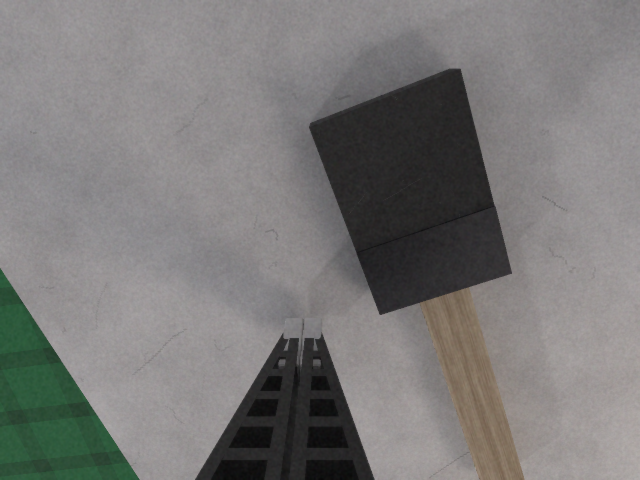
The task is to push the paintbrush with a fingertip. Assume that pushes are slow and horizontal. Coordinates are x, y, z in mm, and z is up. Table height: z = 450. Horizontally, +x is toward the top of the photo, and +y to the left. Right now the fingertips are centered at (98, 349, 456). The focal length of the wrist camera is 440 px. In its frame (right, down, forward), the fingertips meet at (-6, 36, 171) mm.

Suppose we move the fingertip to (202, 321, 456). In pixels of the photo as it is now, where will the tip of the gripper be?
(392, 39)

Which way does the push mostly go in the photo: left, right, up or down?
up

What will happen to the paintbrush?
It slides, and turns clockwise by about 20° (seen from above).
